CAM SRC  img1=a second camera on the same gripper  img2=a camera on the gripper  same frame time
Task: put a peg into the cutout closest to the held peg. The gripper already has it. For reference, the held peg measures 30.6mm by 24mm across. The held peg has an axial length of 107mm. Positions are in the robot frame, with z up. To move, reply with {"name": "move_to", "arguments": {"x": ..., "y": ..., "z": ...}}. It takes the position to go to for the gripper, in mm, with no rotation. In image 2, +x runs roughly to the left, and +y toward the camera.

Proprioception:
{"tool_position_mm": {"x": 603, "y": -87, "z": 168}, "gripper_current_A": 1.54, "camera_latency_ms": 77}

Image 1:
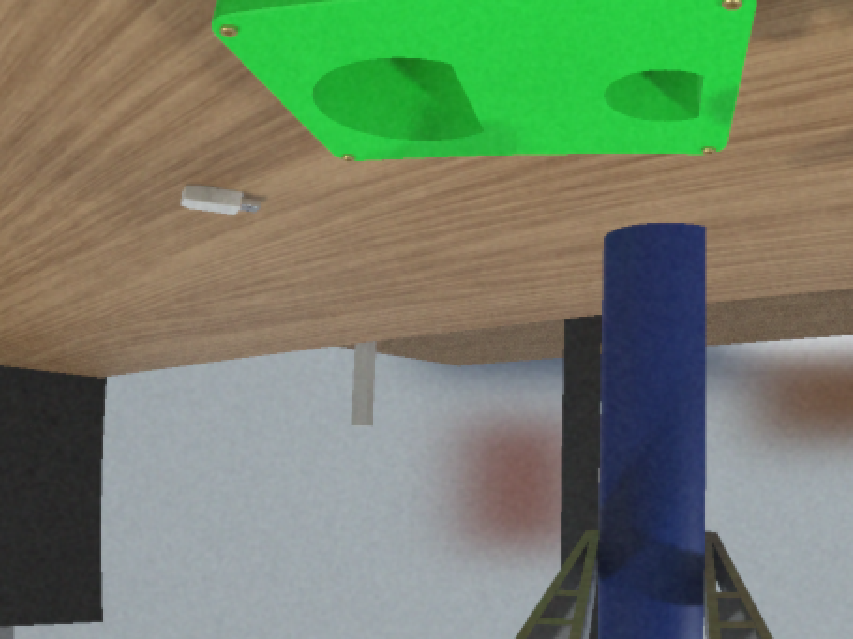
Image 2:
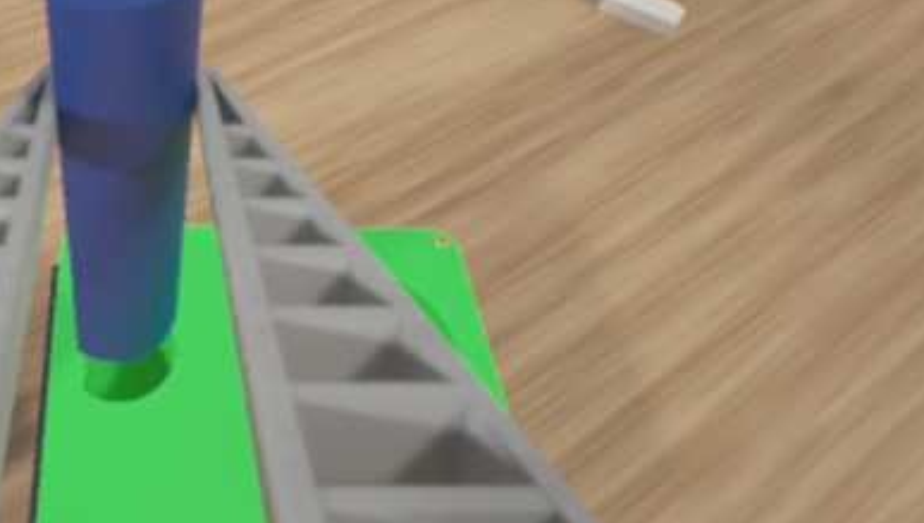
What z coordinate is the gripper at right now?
168 mm
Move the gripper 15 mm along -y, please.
{"name": "move_to", "arguments": {"x": 603, "y": -102, "z": 168}}
